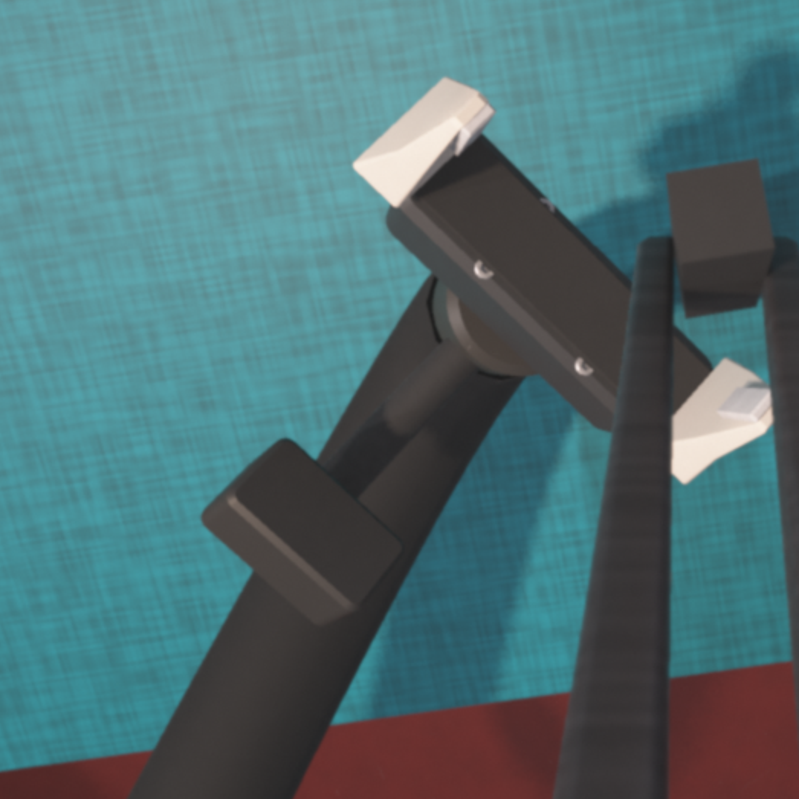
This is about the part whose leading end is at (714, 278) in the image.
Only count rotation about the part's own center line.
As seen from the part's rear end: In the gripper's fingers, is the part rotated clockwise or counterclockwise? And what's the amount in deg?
9.5 deg counterclockwise
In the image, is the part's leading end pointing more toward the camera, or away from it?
away
